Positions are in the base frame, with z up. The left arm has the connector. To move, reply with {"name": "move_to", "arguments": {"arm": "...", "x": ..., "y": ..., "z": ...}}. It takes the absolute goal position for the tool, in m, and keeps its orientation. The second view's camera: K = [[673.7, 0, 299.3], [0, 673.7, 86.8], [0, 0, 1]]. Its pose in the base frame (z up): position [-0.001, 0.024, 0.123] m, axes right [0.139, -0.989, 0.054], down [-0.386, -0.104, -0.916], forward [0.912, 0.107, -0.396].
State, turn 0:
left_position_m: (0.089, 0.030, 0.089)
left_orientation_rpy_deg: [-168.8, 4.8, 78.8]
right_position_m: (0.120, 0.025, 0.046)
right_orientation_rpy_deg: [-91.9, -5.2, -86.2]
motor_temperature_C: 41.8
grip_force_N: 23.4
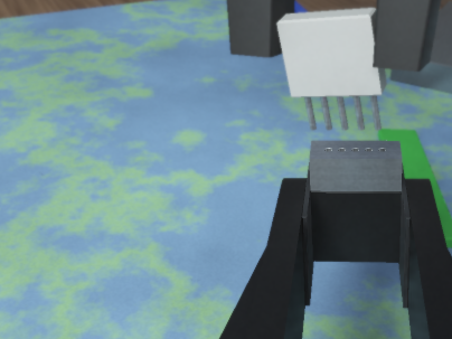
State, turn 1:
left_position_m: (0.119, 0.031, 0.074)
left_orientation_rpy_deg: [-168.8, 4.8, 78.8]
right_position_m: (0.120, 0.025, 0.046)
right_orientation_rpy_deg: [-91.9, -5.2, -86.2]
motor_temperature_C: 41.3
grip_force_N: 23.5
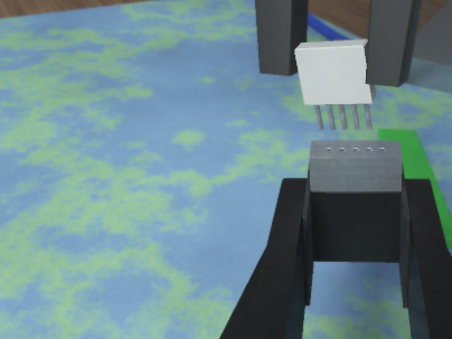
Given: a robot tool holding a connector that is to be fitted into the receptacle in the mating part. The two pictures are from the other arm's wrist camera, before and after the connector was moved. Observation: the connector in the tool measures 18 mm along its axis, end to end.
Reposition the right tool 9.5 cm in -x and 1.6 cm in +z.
{"name": "move_to", "arguments": {"arm": "right", "x": 0.025, "y": 0.025, "z": 0.062}}

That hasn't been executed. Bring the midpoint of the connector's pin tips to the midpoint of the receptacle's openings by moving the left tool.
{"name": "move_to", "arguments": {"arm": "left", "x": 0.112, "y": 0.028, "z": 0.073}}

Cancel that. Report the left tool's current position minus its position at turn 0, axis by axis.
(0.030, 0.001, -0.015)
